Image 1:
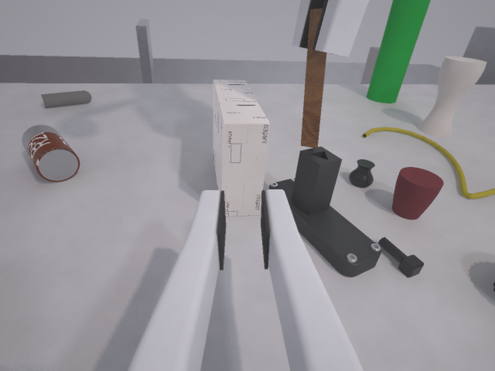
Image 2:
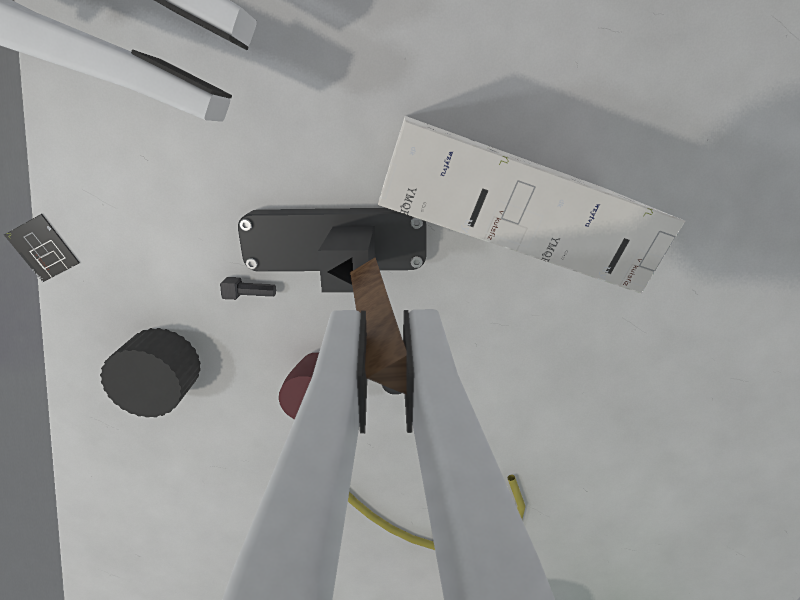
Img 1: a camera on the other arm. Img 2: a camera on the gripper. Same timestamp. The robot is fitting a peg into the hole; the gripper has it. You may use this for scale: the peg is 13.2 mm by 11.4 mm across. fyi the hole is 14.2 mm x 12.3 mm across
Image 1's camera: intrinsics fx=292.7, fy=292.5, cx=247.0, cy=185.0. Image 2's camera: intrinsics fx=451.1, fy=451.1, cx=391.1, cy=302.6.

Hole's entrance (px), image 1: (320, 154)
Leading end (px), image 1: (310, 145)
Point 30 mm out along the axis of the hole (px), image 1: (329, 114)
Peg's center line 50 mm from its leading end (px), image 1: (317, 74)
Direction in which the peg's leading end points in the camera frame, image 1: [0.01, 0.91, 0.42]
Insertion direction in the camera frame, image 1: [-0.06, 0.83, 0.55]
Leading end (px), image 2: (367, 271)
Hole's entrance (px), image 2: (344, 271)
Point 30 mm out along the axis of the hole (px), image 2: (335, 297)
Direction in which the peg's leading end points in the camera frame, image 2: [-0.13, -0.40, 0.91]
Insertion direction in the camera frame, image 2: [0.03, -0.40, 0.92]
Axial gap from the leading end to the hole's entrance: 2.6 mm
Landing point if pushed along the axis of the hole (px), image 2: (367, 269)
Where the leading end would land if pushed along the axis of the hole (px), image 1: (310, 148)
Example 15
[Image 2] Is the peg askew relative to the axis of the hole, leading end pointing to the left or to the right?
Left
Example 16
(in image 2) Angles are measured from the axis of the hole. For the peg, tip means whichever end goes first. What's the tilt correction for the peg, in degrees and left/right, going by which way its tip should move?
9° right
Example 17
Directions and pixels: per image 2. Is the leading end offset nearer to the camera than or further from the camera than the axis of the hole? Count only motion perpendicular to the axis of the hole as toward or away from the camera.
Nearer
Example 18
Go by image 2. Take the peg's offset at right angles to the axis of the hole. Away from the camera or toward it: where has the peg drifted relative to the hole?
Toward it
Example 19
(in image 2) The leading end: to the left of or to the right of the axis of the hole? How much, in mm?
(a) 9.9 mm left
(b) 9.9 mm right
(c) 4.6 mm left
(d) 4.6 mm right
b
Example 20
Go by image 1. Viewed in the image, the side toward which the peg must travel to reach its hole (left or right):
Right
